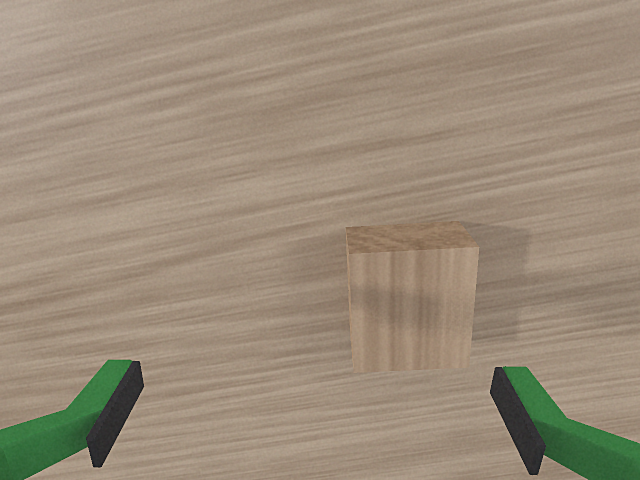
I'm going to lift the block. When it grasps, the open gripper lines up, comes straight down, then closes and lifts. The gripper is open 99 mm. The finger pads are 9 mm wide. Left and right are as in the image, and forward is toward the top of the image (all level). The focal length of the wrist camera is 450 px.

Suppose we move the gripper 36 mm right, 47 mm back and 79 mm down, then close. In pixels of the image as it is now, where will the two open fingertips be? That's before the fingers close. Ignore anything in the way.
[291, 343] and [495, 347]

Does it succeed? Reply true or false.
true

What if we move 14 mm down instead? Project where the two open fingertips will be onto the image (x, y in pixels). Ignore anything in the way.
[159, 343] and [476, 349]
